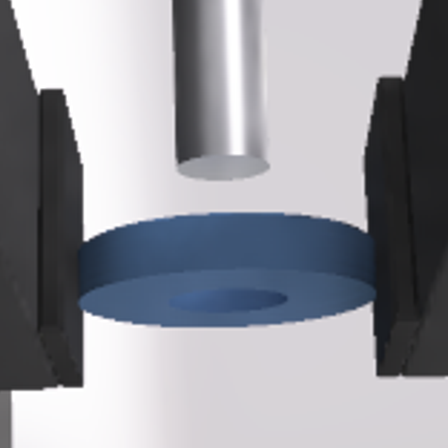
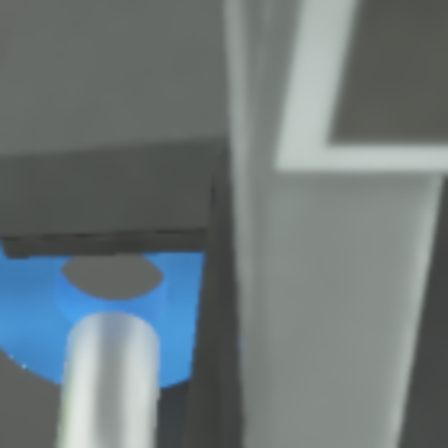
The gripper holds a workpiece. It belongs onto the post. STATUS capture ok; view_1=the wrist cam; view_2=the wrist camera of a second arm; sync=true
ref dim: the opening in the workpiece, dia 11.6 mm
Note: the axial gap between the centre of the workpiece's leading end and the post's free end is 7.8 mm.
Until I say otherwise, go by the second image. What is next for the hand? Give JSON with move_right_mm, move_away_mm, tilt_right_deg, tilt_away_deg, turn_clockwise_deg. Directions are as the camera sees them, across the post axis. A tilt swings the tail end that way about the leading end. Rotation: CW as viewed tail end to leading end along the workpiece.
{"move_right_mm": 0.6, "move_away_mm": -0.1, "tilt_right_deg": 0, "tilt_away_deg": 0, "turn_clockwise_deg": 0}
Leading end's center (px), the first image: (226, 248)
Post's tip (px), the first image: (223, 168)
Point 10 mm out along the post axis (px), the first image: (226, 268)
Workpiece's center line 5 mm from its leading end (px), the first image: (227, 298)
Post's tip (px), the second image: (113, 346)
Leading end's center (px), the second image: (111, 292)
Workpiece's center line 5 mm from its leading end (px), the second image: (114, 259)
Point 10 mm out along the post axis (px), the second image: (118, 277)
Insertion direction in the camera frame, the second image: [-0.06, 0.79, -0.60]
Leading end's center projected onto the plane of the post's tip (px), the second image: (106, 347)
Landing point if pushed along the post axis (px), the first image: (223, 169)
